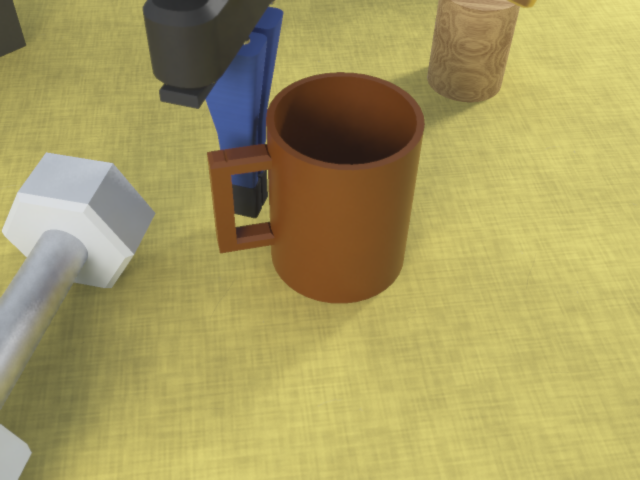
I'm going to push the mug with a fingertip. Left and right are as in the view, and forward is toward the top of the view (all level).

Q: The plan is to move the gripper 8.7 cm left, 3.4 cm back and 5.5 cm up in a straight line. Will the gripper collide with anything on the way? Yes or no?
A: Yes
